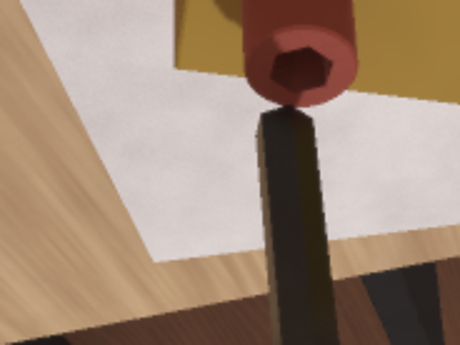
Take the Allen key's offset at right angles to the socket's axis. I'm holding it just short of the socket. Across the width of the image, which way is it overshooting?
To the left.
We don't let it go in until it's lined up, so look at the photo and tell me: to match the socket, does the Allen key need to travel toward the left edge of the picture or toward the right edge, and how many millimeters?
Toward the right edge, 2.7 mm
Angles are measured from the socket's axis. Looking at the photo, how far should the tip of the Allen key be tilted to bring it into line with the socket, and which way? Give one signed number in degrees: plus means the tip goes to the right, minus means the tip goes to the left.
2°
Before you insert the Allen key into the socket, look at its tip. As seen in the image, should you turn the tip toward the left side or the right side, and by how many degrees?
The right side, 2 degrees
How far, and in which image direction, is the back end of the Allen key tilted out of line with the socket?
2° to the right
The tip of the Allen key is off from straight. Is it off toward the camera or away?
away
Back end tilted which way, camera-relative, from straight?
Toward the camera.
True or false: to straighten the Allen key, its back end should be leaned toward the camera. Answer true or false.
false
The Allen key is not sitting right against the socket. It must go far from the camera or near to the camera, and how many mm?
Near to the camera, by 5.6 mm.
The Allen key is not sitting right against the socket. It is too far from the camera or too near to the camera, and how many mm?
Too far from the camera, by 5.6 mm.
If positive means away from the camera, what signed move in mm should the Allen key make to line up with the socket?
-5.6 mm
